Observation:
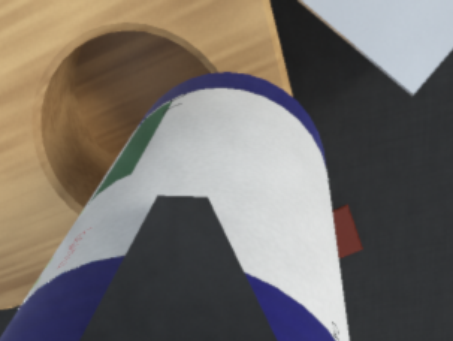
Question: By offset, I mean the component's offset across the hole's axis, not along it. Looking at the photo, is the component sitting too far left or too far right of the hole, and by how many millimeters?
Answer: Too far right, 25.3 mm
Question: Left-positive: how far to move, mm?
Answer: 25.3 mm
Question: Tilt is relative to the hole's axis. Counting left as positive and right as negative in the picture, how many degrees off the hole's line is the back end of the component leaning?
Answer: 5.9°
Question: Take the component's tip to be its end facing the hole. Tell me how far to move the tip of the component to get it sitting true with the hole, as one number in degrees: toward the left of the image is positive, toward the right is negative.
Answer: 5.9°
